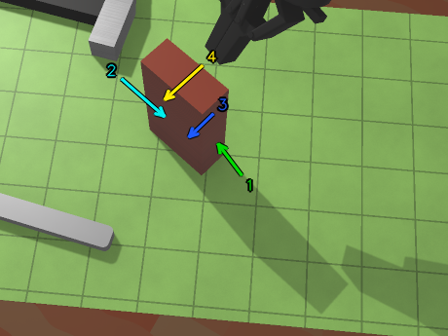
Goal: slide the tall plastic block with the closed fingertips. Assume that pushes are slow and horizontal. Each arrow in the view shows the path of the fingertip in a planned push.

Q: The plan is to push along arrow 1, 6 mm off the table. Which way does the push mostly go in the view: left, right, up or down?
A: up

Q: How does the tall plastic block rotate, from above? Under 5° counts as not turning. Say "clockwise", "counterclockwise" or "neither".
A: counterclockwise
